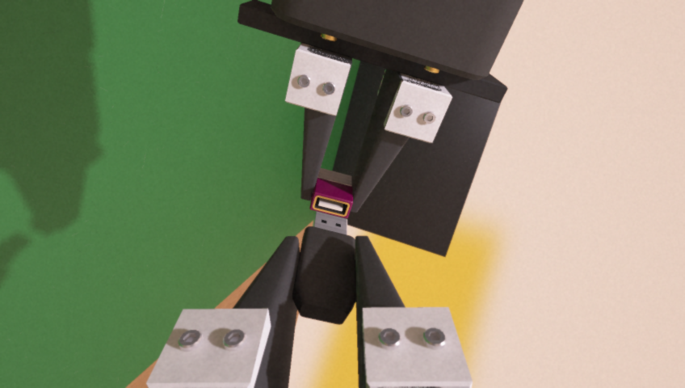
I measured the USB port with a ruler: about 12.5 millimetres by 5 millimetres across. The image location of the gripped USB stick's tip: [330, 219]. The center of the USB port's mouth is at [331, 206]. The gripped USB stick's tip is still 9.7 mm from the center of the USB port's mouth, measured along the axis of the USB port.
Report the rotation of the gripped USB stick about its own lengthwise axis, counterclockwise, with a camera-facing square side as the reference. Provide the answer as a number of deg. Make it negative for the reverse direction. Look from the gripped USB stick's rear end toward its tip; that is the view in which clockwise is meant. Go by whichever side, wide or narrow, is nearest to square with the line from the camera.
-12
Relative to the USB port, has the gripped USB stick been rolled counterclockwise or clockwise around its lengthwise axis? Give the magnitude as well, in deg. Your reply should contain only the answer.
0°
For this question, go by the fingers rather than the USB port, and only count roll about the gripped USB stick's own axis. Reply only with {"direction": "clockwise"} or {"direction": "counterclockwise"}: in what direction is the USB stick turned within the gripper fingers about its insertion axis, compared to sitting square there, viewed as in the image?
{"direction": "clockwise"}
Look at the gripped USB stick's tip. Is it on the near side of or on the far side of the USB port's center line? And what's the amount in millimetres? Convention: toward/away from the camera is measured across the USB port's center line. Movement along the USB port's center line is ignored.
0 mm
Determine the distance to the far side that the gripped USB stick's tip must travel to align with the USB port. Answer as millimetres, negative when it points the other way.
0
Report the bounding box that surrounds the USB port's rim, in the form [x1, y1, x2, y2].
[314, 196, 348, 215]
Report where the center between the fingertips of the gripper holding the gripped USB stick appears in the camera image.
[327, 254]
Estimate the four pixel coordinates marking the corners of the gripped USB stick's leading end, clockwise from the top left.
[316, 210], [347, 218], [344, 228], [313, 220]
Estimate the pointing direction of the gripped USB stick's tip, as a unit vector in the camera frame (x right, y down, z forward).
[0.01, -0.48, 0.88]
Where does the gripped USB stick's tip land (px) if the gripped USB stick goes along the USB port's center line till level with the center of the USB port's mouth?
[331, 206]
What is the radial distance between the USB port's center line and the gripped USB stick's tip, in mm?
0 mm
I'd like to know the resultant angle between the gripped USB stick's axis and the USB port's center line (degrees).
0°
